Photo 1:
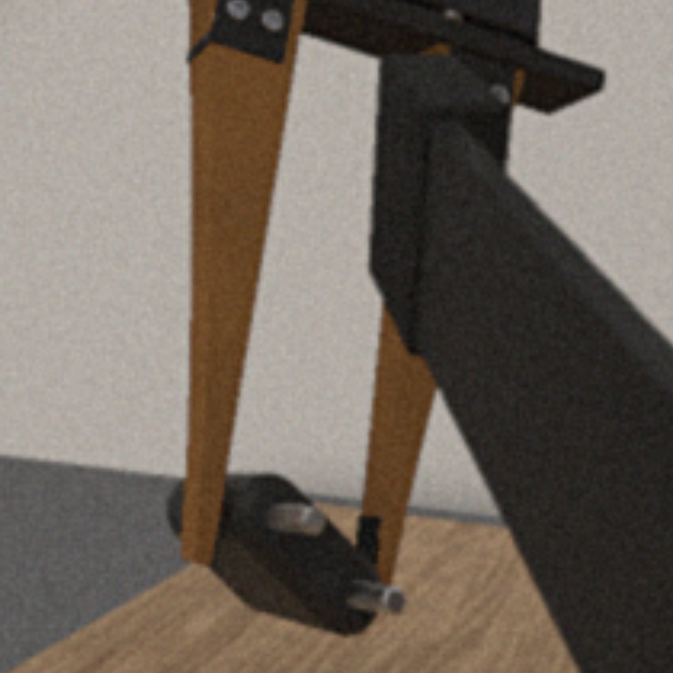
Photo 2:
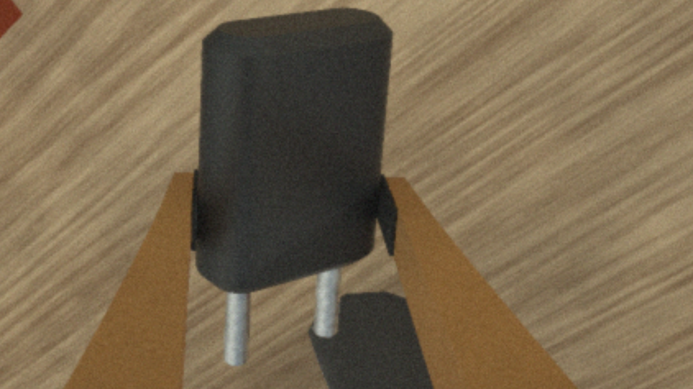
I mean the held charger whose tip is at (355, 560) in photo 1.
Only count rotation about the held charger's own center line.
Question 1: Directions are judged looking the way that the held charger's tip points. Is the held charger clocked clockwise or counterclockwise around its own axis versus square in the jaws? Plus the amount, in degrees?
counterclockwise, 30.6°
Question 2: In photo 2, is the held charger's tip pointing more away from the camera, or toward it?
away
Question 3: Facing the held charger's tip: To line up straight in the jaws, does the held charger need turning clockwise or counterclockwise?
counterclockwise
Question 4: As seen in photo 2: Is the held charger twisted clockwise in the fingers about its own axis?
no
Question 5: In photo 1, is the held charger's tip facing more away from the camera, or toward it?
toward
